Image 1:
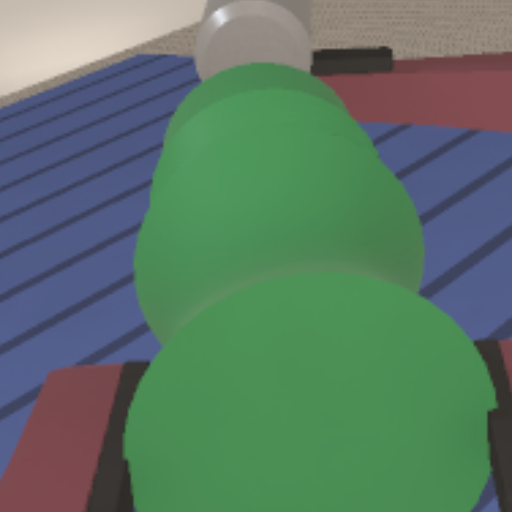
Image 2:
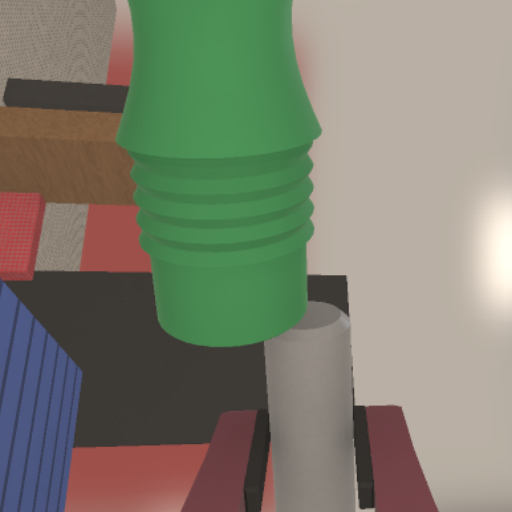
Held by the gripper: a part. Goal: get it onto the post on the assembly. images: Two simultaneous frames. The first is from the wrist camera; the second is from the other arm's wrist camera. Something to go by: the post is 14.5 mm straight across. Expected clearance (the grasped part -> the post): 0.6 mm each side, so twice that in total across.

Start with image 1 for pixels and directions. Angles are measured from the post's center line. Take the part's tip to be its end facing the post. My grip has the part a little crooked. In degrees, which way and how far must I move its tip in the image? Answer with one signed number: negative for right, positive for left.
-6.2°
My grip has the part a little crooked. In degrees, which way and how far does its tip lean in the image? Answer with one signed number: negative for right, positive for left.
6.2°
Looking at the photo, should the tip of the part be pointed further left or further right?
It should be pointed further right.
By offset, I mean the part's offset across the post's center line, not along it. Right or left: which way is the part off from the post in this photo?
It's off to the right.
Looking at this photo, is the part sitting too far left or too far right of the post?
It's sitting too far right.
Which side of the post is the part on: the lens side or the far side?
the far side
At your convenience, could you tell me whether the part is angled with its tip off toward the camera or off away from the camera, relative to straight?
Away
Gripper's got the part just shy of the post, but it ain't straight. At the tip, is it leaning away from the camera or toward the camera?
Away
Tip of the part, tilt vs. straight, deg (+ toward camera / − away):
-2.8°
